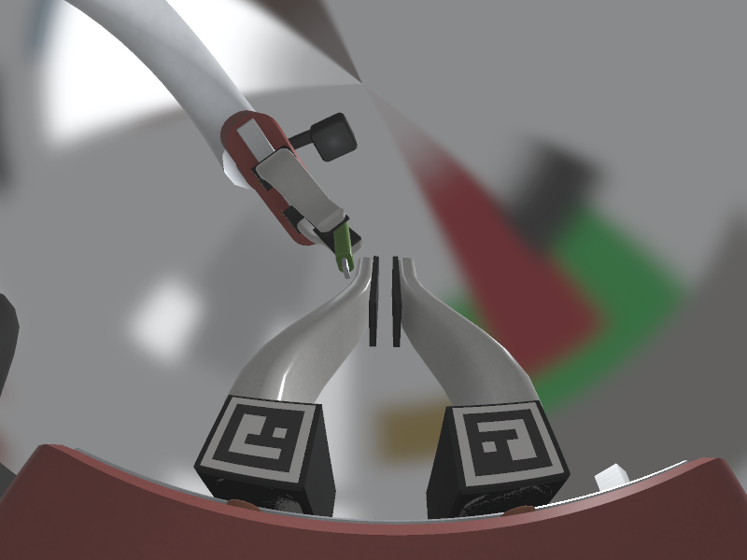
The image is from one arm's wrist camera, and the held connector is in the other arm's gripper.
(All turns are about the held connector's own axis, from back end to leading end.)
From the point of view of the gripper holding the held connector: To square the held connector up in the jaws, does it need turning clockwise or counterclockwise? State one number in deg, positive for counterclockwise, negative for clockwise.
-14.6

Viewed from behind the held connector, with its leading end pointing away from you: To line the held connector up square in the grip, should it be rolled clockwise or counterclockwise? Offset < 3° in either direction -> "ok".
Clockwise

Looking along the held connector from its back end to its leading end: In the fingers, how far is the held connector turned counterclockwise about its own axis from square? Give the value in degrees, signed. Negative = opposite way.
+14.6
